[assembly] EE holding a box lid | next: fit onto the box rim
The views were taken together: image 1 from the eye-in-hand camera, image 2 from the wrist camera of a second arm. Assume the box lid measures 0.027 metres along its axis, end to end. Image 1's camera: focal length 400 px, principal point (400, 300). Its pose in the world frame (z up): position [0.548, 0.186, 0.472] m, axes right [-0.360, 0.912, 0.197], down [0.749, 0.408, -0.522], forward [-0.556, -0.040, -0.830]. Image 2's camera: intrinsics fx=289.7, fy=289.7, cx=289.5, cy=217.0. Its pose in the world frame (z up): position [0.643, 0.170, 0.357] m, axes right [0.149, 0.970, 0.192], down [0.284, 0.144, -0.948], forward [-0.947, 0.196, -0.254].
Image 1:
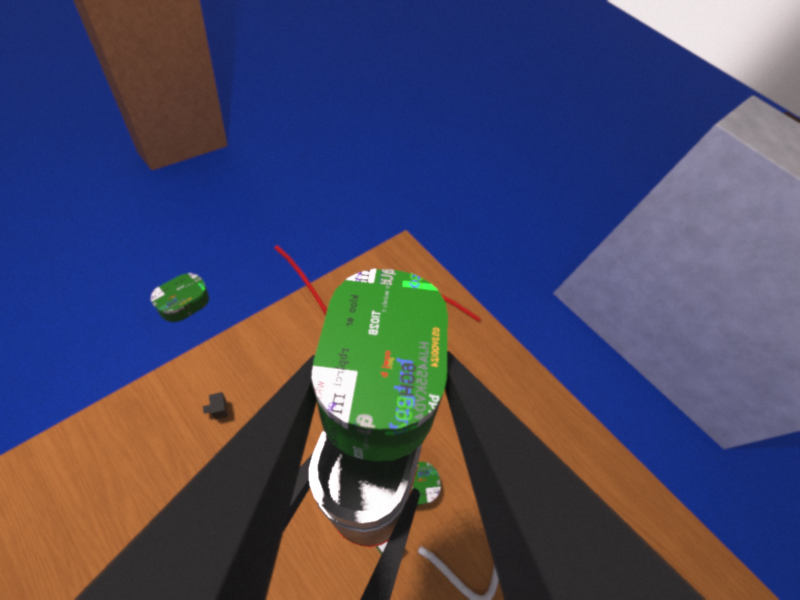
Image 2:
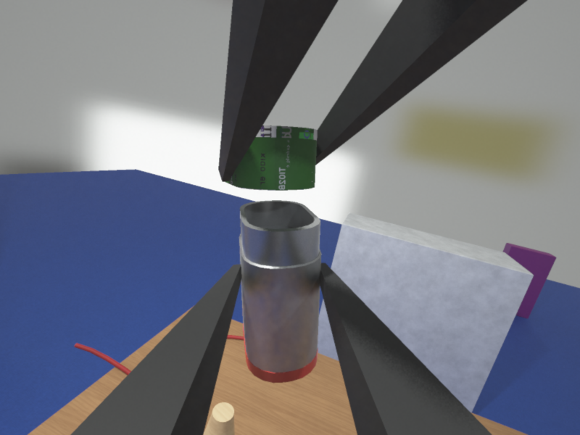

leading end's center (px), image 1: (381, 378)
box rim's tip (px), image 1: (370, 438)
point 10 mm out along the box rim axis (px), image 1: (369, 429)
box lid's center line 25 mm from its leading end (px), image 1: (384, 340)
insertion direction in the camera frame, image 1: [-0.02, 0.59, 0.81]
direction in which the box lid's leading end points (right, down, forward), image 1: [-0.07, 0.64, 0.77]
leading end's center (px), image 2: (267, 183)
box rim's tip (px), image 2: (277, 213)
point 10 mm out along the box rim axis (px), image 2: (277, 192)
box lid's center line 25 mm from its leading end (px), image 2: (267, 135)
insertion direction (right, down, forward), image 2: [-0.01, 0.96, 0.29]
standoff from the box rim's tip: 11.0 mm
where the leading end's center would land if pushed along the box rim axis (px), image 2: (267, 203)
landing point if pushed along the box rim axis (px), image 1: (381, 390)
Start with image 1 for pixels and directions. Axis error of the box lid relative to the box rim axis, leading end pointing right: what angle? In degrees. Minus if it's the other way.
-3.4
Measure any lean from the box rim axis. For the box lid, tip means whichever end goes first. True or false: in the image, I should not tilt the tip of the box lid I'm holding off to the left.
True
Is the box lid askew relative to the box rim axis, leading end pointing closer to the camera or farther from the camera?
closer
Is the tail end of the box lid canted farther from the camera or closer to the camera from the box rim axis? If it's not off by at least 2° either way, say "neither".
farther
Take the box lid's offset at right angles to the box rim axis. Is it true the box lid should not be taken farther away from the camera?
Yes
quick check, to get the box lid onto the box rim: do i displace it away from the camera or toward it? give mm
toward the camera, 18.1 mm
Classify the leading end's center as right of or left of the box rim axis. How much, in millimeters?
right, 5.7 mm
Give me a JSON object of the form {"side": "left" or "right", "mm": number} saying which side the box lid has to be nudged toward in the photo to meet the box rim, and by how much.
{"side": "left", "mm": 5.7}
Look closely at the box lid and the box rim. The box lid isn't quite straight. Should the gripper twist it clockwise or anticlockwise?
clockwise
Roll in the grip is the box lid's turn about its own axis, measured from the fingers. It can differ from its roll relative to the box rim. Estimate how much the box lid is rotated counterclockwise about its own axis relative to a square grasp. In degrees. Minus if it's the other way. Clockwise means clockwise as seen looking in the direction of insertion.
-8.0
